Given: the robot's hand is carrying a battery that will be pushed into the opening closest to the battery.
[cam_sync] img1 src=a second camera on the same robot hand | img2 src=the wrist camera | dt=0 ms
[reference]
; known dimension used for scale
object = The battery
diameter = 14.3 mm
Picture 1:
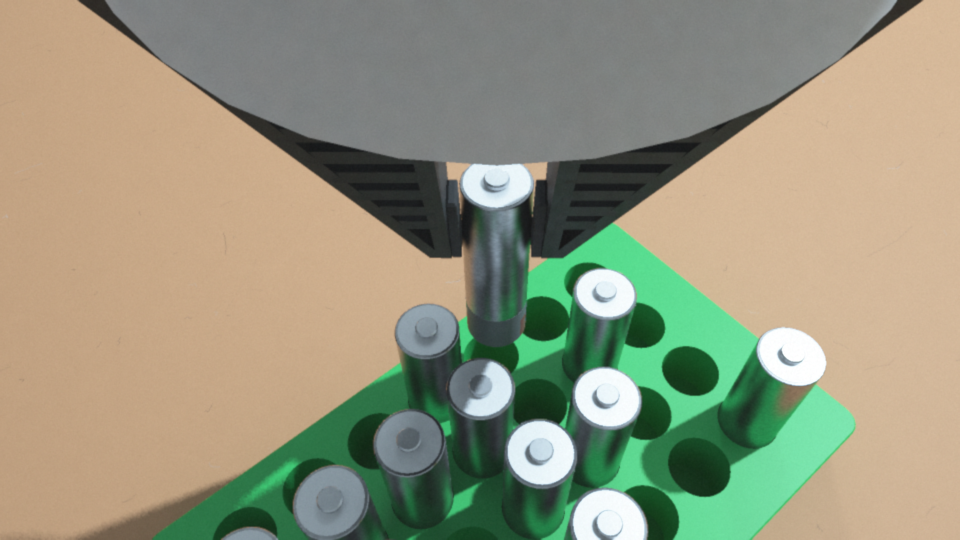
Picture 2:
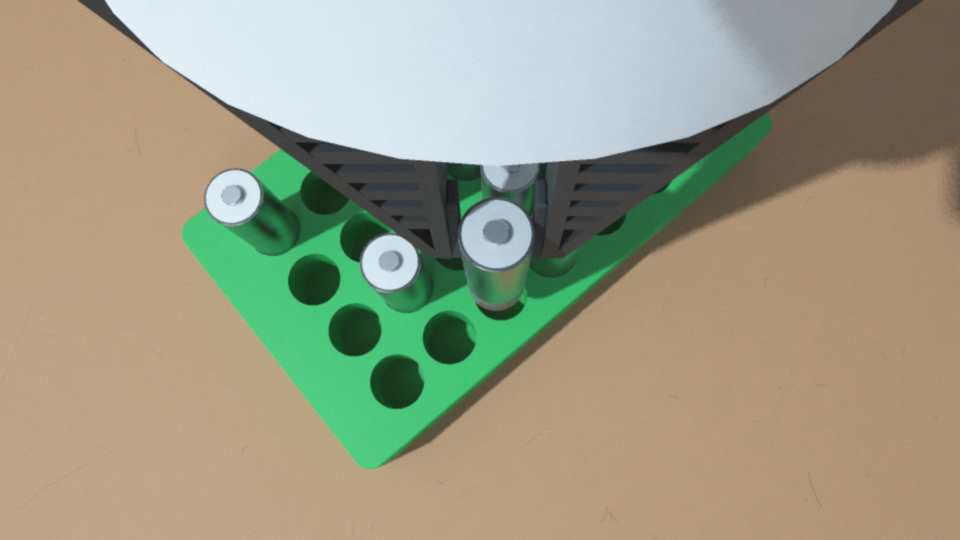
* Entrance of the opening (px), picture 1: (491, 356)
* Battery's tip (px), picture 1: (496, 322)
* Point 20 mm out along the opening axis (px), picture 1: (491, 315)
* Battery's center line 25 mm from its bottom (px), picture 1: (496, 261)
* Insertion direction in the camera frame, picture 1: [0.02, 0.59, 0.80]
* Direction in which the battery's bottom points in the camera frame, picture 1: [0.02, 0.59, 0.80]
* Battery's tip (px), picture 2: (496, 282)
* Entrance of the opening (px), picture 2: (500, 294)
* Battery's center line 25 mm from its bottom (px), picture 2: (496, 262)
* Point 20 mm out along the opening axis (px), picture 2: (501, 280)
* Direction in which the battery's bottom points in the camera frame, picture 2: [0.02, 0.20, 0.98]
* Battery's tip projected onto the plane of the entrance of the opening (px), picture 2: (496, 293)
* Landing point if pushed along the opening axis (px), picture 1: (496, 356)
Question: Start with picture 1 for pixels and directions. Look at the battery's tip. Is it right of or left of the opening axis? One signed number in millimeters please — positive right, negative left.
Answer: 1.2
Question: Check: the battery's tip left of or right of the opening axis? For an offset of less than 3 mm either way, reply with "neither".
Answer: neither
